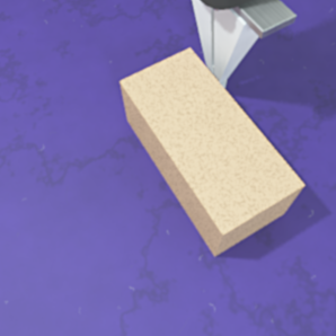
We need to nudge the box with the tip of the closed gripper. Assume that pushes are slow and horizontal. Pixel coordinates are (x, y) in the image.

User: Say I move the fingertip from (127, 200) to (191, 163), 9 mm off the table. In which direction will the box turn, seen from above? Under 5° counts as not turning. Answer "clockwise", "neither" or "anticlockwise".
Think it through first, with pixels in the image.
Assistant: In the image, it goes mostly right.
The center of mass is at (201, 147). Projected to the push's height, it's at (200, 158).
The push's line passes through the center of mass.
Pushing right, through the center of mass, slides it with almost no turn.
Answer: neither
